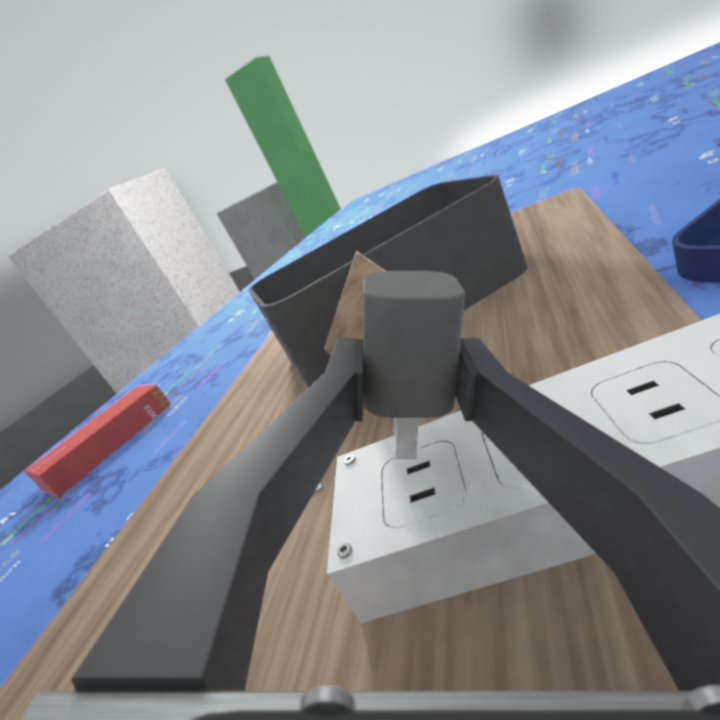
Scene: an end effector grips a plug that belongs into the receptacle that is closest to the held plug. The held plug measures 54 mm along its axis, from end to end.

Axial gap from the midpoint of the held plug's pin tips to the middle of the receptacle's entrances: 7 mm
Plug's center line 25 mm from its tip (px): x=407, y=376
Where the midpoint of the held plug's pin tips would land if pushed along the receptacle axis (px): x=413, y=463
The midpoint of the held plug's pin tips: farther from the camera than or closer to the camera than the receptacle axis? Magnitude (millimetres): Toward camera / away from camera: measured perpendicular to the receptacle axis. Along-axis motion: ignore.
9 mm farther
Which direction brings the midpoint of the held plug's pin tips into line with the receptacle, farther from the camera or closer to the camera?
Closer
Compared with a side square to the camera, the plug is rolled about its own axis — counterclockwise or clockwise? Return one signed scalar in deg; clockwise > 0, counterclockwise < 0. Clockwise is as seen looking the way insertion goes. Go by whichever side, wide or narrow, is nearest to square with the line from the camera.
-6
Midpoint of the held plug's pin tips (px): x=404, y=446
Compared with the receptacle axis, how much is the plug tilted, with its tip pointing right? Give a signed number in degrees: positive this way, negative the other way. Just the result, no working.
-25
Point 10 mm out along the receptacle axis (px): x=407, y=456
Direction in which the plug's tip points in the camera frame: [0.00, 0.91, 0.42]
